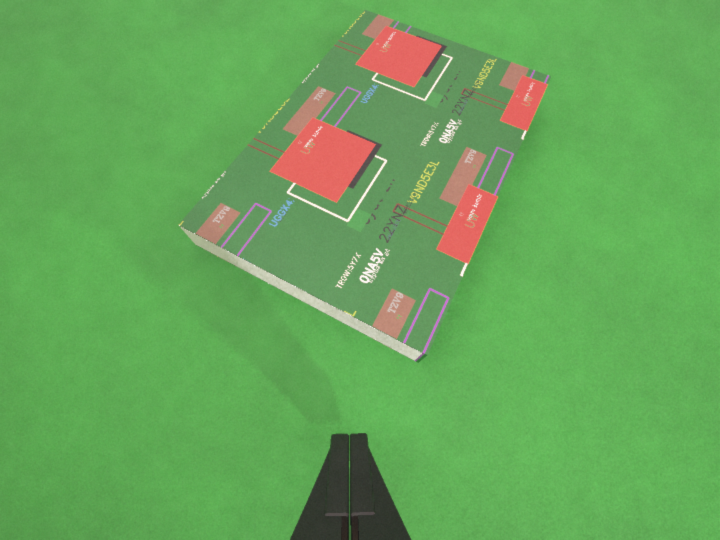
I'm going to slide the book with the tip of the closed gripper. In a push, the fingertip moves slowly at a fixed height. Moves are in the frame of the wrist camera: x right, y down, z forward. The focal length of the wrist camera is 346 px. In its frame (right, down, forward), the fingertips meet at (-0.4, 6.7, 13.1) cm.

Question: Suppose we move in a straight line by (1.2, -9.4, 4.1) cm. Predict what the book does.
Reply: It slides along with almost no turn.

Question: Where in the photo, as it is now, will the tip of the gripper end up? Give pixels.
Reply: (377, 216)

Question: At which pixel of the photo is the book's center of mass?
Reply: (386, 154)

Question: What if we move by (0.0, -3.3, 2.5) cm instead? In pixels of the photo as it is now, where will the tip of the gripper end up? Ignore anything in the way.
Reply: (351, 345)

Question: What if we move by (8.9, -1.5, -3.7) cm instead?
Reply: (673, 460)

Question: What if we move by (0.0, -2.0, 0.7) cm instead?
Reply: (349, 388)
